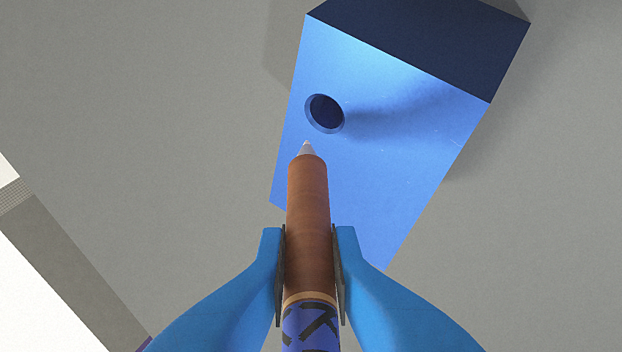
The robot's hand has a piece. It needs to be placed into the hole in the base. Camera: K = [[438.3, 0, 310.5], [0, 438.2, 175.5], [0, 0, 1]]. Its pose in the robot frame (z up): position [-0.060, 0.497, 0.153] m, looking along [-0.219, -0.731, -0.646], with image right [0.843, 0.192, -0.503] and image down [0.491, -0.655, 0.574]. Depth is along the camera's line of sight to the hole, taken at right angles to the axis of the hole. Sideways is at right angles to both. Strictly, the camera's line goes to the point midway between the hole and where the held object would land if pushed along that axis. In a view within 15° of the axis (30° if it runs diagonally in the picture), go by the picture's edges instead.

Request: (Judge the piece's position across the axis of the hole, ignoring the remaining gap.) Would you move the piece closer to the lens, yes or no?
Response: Yes

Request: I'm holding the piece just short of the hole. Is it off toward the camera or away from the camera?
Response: It's off away from the camera.

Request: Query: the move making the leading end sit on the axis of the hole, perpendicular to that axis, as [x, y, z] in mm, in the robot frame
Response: [0.7, 7.1, 0.0]

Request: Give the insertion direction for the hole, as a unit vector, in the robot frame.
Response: [0.00, 0.00, -1.00]

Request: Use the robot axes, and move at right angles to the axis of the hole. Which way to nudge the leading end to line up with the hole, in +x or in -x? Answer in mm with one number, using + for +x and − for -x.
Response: 0.7

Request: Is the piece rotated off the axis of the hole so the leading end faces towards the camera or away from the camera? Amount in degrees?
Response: Away, 21°

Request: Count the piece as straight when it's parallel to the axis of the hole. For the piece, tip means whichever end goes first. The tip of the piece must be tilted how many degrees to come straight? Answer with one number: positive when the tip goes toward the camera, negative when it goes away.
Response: +21°

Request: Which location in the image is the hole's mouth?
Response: (324, 114)

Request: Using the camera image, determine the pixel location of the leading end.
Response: (306, 141)

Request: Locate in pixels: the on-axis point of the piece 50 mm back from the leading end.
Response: (309, 274)

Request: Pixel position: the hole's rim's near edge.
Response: (334, 104)

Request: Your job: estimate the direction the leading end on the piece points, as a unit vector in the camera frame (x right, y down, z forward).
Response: [-0.02, -0.64, 0.77]

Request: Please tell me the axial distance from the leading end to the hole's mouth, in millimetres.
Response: 6.5 mm

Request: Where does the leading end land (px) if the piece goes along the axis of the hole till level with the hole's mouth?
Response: (317, 130)
